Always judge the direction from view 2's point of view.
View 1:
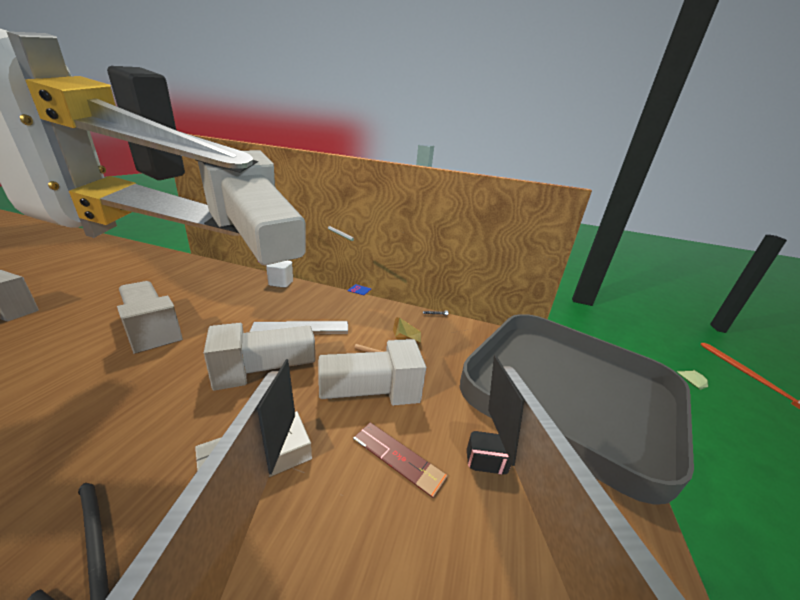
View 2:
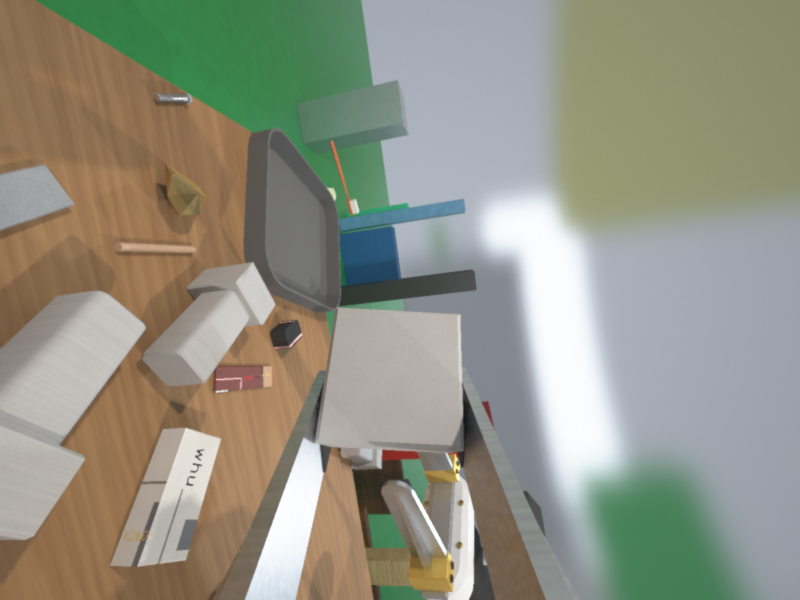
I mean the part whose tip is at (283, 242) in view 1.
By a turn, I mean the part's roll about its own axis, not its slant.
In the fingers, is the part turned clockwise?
yes
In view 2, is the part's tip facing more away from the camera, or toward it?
away
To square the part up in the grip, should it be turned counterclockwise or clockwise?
counterclockwise
